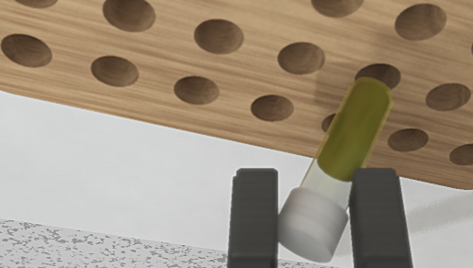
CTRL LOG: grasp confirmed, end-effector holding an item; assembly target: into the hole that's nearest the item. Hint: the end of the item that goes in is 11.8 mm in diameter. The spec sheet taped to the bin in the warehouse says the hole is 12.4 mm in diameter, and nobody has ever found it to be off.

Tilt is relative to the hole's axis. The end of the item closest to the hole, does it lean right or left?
It leans right.
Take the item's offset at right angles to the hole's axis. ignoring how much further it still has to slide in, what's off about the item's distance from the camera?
it's too close
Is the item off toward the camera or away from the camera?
toward the camera
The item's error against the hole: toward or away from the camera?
Toward
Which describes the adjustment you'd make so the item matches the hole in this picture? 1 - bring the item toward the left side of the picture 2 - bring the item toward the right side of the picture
2
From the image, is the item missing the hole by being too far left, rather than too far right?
Yes
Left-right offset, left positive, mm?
2 mm
